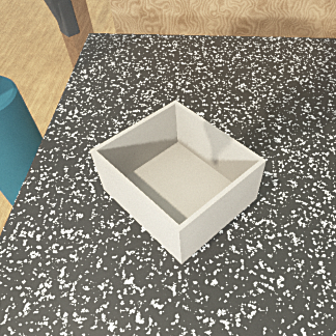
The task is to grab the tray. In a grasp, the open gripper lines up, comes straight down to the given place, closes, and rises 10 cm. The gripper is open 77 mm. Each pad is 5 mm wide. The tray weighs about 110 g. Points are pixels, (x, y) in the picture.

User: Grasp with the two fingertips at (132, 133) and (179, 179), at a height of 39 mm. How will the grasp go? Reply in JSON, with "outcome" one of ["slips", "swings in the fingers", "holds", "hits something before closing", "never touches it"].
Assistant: {"outcome": "holds"}
